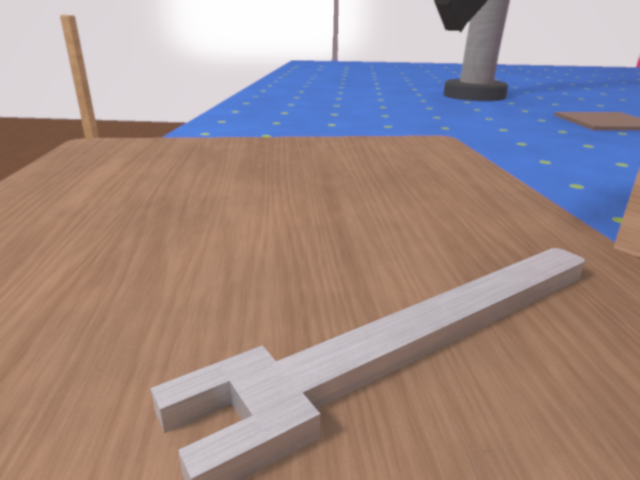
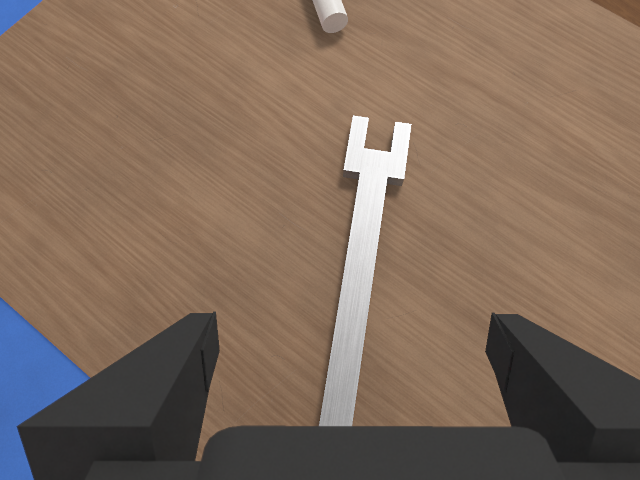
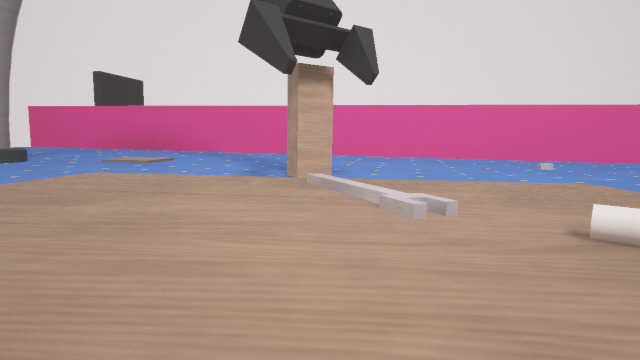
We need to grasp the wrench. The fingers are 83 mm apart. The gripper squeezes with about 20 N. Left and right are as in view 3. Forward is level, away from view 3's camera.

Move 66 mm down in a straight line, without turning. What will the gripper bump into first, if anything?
The tall block
